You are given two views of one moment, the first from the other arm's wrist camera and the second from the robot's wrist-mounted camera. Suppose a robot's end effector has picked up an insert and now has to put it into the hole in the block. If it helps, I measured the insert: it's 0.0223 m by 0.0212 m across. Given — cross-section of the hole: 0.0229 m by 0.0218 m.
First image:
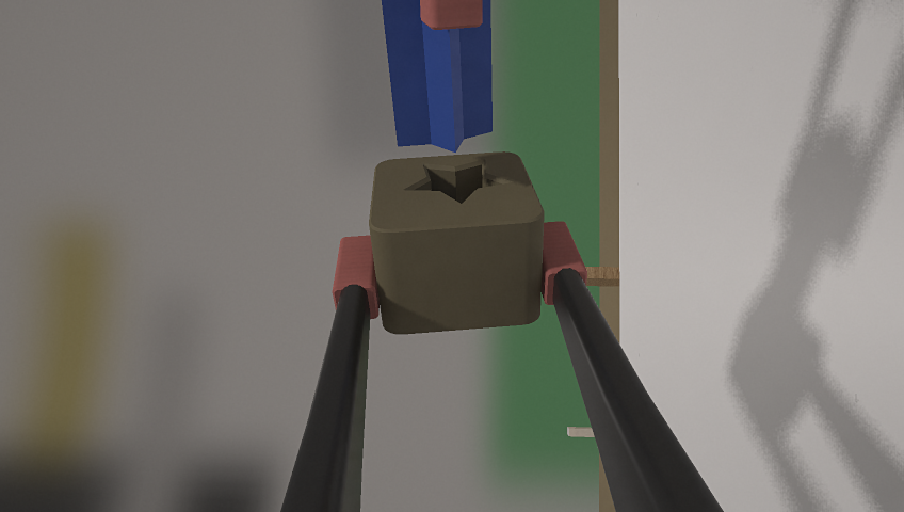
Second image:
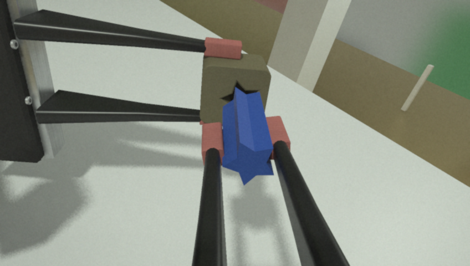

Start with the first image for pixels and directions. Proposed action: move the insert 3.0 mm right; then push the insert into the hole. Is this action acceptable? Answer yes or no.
No. Swing the insert's rear end 2.6° farther from the camera, pivoting on its tip. Turn it 11.6° clockwise, as seen from its rear end. Then make that move, and slide it straight in.
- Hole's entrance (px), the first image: (457, 178)
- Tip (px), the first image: (441, 133)
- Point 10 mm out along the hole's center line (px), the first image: (455, 139)
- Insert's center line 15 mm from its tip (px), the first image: (437, 68)
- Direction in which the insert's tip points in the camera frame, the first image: [0.05, 0.82, 0.56]
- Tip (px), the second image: (243, 104)
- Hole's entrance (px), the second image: (240, 100)
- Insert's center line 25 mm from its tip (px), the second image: (246, 126)
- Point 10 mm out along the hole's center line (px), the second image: (242, 108)
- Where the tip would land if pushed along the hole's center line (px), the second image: (241, 96)
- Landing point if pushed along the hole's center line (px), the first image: (444, 179)
